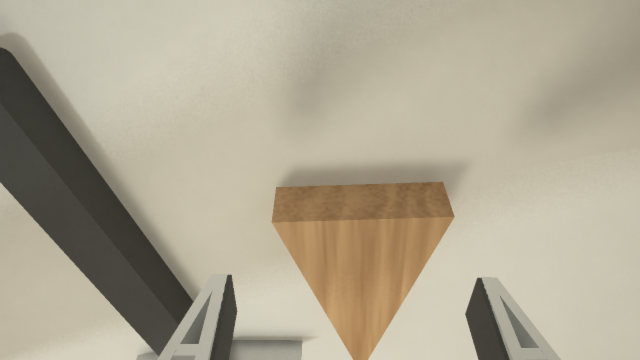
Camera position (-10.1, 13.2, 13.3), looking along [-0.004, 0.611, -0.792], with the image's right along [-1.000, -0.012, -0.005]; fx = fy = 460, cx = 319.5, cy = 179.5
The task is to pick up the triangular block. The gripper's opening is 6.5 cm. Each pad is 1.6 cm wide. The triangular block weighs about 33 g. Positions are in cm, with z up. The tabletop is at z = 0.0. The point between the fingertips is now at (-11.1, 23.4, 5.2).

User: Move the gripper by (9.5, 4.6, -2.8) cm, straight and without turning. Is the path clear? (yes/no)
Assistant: yes

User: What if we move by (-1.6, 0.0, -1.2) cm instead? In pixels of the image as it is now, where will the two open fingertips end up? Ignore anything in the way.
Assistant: (294, 262) and (514, 265)

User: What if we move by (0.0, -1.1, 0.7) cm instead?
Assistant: (225, 287) and (487, 290)

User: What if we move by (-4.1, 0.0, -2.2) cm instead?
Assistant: (374, 237) and (581, 240)
